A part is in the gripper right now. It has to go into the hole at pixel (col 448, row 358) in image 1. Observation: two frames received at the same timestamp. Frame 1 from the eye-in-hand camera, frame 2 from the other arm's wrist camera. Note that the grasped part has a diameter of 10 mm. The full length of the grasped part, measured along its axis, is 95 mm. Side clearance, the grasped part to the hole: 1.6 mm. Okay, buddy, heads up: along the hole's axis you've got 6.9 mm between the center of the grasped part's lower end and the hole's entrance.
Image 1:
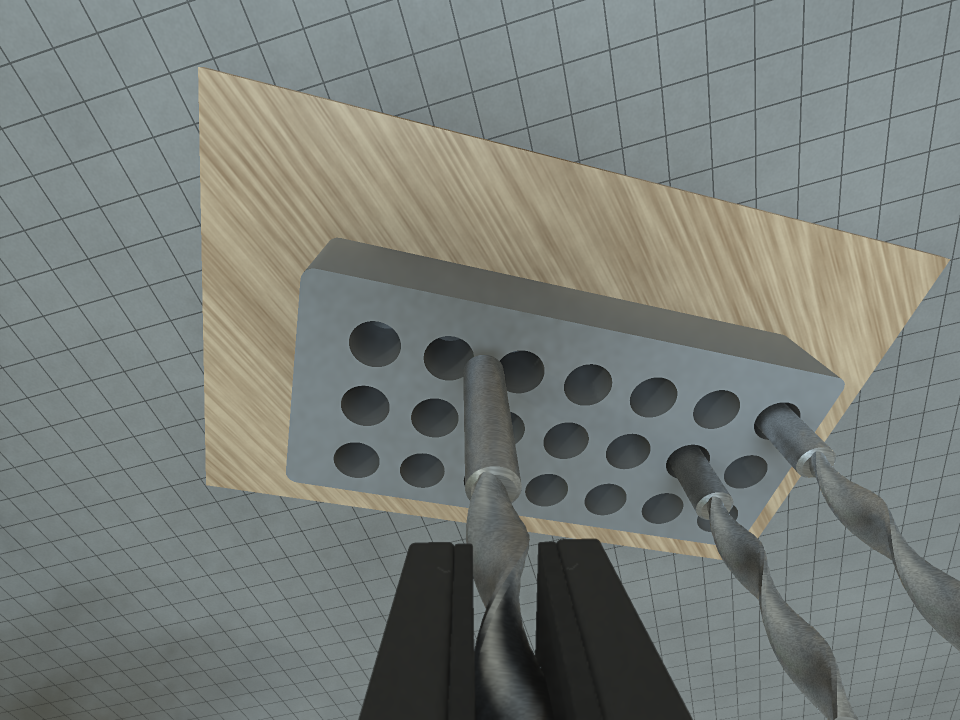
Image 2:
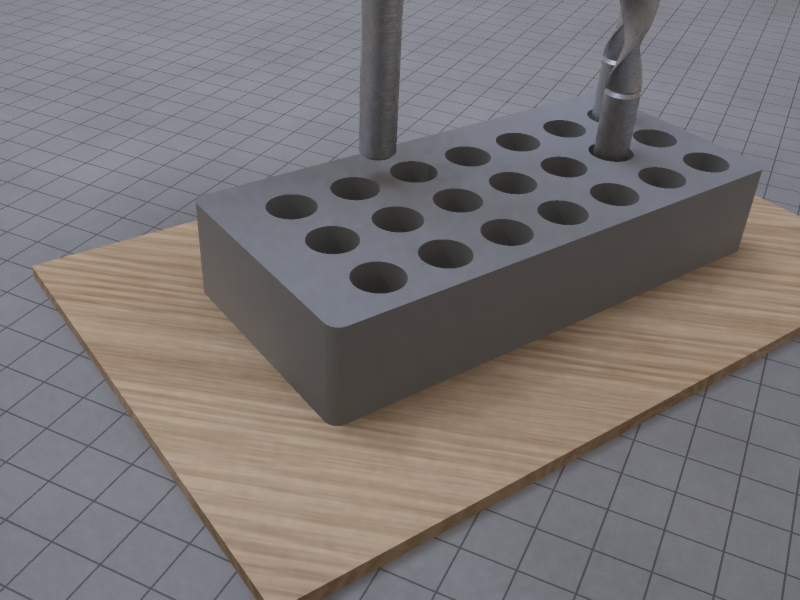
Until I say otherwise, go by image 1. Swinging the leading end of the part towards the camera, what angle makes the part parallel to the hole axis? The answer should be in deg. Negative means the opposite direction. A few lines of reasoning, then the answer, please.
If it were straight, the part would be seen about 30° from end-on
It's seen about 30° from end-on
Its back end leans 30 - 30 = 0°
Answer: 0
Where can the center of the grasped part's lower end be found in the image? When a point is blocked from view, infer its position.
(483, 370)
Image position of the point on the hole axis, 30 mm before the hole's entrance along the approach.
(446, 427)
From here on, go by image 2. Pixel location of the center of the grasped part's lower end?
(377, 153)
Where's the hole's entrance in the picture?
(355, 188)
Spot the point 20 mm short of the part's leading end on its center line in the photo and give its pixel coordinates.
(379, 80)
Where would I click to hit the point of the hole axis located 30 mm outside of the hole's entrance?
(357, 77)
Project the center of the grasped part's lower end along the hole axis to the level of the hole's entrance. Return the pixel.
(376, 177)
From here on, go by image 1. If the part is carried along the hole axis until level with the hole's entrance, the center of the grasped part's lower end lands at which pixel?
(482, 357)
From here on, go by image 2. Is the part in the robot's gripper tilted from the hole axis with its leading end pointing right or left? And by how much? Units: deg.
0°
